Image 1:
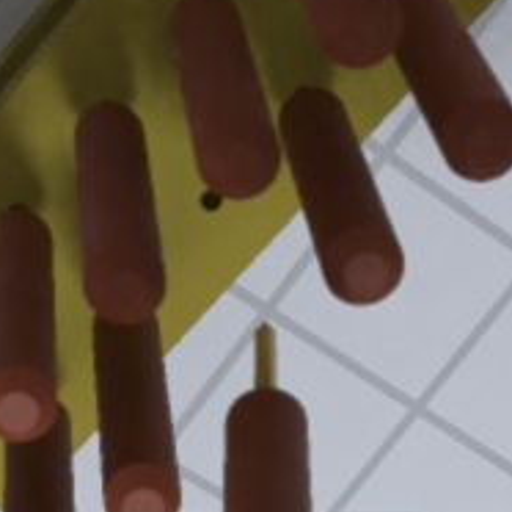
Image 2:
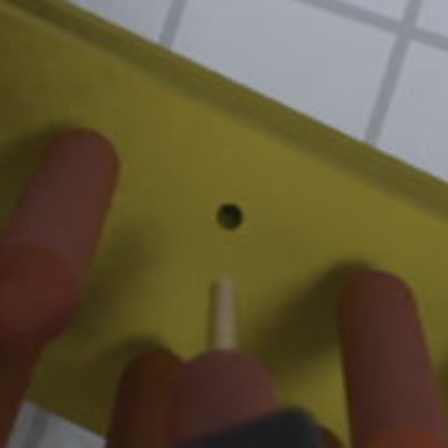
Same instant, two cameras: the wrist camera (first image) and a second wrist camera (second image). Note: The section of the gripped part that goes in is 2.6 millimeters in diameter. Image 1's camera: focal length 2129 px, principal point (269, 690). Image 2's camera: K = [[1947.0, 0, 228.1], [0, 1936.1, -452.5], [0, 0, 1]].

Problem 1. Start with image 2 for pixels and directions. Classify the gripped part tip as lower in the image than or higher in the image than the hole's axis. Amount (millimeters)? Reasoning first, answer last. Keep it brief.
Leading end at (223, 275), hole at (229, 216)
Gap along the axis ≈ 35.8 mm
Pushed straight in, it lands at (231, 183)
Its miss has a component of 33.9 px toward the top of the picture
Scale that way ≈ 9.28 px/mm
Offset = 33.9 / 9.28 = 3.7 mm
=> Higher, 3.7 mm
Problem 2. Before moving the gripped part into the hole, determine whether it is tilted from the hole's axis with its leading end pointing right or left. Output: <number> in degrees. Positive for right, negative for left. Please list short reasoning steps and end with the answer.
Leading end at (223, 275)
30 mm back along its center line: (221, 422)
If it were straight, that would be at (213, 386)
The difference has a component of 8.5 px right
At about 13.09 px/mm, that's 8.5 / 13.09 = 0.6 mm
Its tail end leans asin(0.6 / 30) = 1° that way, so its leading end points left
=> -1
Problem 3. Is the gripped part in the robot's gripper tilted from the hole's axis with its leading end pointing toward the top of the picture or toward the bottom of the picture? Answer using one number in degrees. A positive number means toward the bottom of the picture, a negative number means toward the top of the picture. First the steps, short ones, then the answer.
Leading end at (223, 275)
30 mm back along its center line: (221, 422)
If it were straight, that would be at (213, 386)
The difference has a component of 35.8 px toward the bottom of the picture
At about 13.48 px/mm, that's 35.8 / 13.48 = 2.7 mm
Its tail end leans asin(2.7 / 30) = 5° that way, so its leading end points toward the top of the picture
=> -5
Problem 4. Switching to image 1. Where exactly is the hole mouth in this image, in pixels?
(211, 200)
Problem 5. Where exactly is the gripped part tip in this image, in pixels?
(265, 322)
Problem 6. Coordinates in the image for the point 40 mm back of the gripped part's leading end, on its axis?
(267, 485)
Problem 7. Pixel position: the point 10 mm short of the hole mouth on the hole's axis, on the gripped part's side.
(217, 229)
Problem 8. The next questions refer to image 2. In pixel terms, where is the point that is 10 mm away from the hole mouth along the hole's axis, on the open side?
(227, 241)
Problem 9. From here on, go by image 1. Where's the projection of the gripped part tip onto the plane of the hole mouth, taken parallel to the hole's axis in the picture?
(238, 209)
